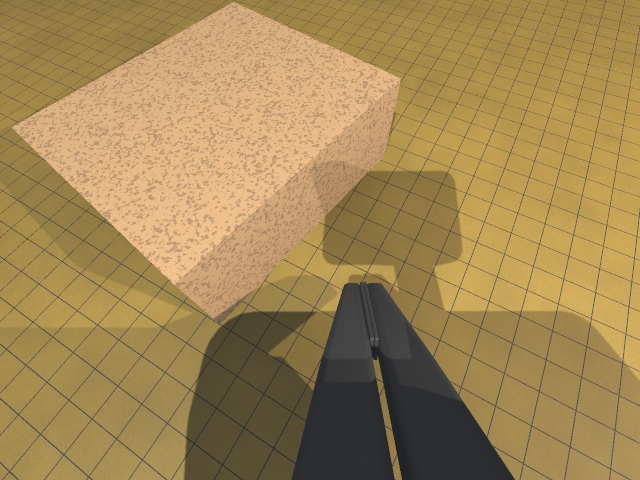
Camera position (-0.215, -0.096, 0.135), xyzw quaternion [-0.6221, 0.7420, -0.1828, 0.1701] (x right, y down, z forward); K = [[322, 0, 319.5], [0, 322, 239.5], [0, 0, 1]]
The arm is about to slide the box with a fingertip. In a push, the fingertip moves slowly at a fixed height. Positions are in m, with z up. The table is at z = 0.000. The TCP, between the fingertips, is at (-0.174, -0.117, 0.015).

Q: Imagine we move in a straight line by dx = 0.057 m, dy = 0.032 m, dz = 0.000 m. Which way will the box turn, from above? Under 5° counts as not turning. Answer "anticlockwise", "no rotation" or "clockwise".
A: no rotation

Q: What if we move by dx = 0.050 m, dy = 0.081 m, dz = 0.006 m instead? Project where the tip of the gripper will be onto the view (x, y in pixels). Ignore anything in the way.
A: (154, 209)
